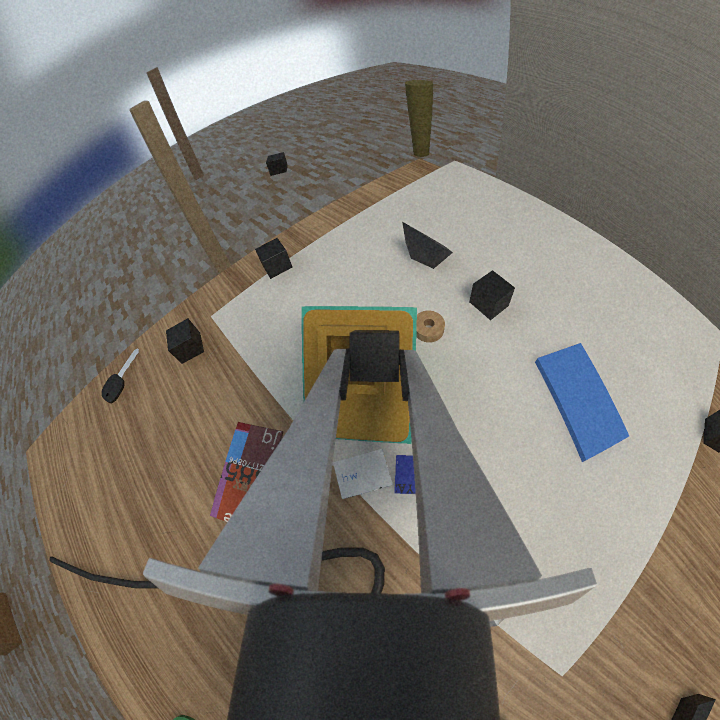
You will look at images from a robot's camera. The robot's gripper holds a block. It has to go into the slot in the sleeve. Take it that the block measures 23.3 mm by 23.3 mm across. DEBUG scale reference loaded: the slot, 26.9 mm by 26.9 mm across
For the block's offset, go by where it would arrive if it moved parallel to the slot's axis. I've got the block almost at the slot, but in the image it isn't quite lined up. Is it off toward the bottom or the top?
top
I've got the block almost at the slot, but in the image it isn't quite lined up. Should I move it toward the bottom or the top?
bottom
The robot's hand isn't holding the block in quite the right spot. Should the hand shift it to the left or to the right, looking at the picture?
It should shift it to the left.
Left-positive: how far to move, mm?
14 mm
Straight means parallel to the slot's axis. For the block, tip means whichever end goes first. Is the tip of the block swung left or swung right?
It's swung left.
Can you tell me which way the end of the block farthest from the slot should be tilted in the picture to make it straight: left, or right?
Left
